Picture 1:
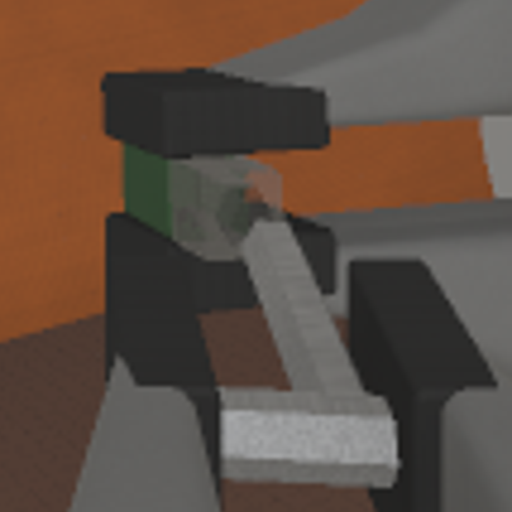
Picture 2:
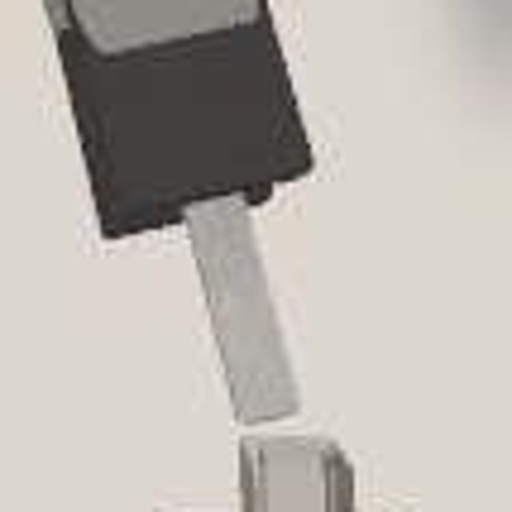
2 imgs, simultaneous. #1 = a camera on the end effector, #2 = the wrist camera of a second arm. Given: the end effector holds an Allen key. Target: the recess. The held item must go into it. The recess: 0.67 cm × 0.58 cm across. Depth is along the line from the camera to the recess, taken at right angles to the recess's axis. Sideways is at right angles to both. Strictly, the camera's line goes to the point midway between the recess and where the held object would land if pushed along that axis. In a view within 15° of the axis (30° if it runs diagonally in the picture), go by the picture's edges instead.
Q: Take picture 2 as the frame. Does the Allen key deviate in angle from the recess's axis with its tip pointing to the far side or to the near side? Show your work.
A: If it were straight, the Allen key would be seen about 73° from end-on
It's seen about 86° from end-on
Its rear end leans 86 - 73 = 13° to the far side, so its tip points to the near side
Answer: near side
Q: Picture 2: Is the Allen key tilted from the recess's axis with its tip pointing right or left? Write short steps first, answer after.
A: Tip at x=270, y=418
10 mm back along its center line: x=239, y=302
If it were straight, that would be at x=267, y=302
The difference has a component of 29.2 px left
At about 11.26 px/mm, that's 29.2 / 11.26 = 2.6 mm
Its rear end leans asin(2.6 / 10) = 15° that way, so its tip points right
Answer: right
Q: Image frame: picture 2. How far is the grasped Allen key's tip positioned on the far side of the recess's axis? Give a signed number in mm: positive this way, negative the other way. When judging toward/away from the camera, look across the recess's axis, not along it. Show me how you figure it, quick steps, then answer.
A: Picture 2: tip at x=270, y=418, recess at x=294, y=453
Picture 1: tip at x=270, y=246, recess at x=243, y=215
Let g be the gap along the axis, d the offset away from picture 2's camera, and s the offset to the right in picture 2
s ≈ -2.1 mm
In picture 2 it looks 2.7 mm out along the axis: 0.95 g + 0.32 d = 2.7
In picture 1 it looks 3.5 mm out along the axis: 0.46 g - 0.85 d - 0.24 s = 3.5
Solving: g = 3.4 mm, d = -1.7 mm
Answer: -1.7
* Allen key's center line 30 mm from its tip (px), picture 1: x=340, y=417
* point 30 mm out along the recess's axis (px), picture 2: x=287, y=112
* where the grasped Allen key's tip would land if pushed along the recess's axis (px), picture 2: x=271, y=459
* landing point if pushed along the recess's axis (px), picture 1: x=255, y=238
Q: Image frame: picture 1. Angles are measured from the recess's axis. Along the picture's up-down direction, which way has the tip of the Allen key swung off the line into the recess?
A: Upward
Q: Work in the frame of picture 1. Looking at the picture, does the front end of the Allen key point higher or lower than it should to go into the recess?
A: higher
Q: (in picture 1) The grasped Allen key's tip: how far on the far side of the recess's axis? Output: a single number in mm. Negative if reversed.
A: 2.2
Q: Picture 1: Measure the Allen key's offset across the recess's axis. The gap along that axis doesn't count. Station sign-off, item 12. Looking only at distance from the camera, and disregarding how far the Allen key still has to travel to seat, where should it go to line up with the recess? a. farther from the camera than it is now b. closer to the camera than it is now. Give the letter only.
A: b
